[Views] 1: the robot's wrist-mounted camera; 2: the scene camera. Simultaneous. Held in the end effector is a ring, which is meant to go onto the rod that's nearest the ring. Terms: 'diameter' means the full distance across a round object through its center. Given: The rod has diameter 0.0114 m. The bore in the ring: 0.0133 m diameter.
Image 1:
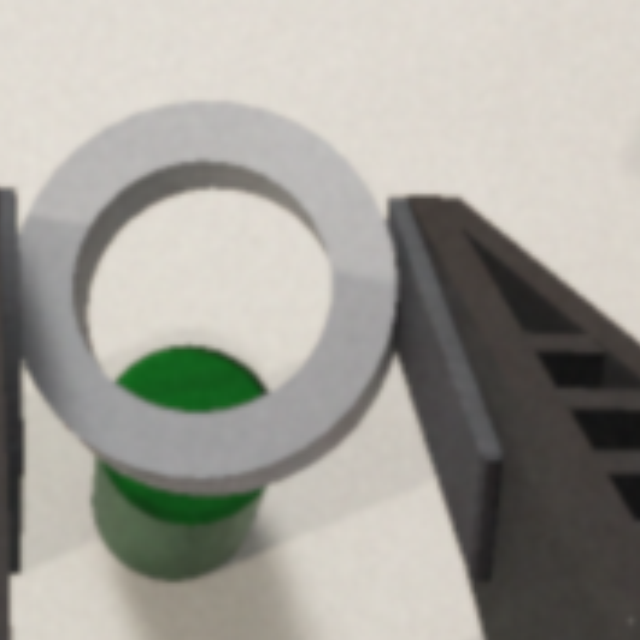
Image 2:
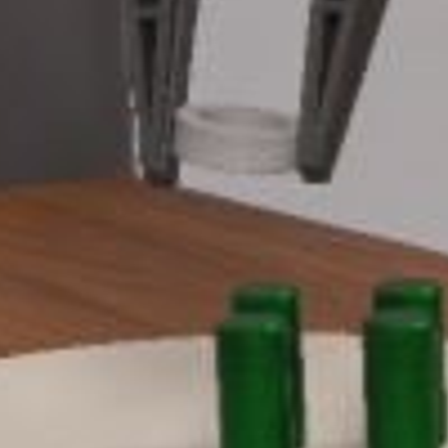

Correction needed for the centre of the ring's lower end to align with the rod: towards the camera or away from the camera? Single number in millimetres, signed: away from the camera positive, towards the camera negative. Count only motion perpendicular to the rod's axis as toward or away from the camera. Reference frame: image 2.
1.7
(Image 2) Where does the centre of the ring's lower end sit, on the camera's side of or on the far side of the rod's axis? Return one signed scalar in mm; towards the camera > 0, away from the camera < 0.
1.7
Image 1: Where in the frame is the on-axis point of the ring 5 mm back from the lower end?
(202, 289)
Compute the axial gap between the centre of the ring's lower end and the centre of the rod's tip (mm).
25.4
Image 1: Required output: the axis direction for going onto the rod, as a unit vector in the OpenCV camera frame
[-0.01, 0.27, 0.96]
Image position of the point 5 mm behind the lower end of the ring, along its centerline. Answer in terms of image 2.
(241, 126)
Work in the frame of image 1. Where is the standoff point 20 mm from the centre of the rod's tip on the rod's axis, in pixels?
(206, 364)
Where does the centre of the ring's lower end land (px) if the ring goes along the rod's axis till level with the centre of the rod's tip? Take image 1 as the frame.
(190, 403)
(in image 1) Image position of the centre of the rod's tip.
(189, 432)
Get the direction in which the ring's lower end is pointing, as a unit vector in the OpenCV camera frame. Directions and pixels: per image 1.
[0.15, 0.26, 0.95]
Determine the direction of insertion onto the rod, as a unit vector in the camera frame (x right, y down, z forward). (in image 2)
[0.04, 0.96, 0.28]
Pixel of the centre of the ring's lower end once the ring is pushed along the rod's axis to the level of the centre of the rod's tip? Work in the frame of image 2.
(246, 323)
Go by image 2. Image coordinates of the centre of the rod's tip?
(250, 320)
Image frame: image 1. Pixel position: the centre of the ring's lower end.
(213, 310)
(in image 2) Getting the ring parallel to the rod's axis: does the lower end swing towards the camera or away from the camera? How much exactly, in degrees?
2.1° towards
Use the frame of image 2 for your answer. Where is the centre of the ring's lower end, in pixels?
(238, 158)
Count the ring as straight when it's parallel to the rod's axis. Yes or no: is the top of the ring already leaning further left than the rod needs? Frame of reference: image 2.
no
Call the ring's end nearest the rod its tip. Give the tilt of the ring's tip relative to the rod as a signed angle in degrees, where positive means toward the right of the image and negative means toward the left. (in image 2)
-8.9°
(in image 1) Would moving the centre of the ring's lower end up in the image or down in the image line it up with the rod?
down
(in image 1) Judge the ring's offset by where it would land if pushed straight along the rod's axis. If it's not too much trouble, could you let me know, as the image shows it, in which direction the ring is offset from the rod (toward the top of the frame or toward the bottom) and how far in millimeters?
Toward the top of the frame, 1.8 mm
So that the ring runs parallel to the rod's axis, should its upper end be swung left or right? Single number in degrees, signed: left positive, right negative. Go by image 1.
-9.1
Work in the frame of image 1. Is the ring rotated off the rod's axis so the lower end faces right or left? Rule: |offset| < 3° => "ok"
right
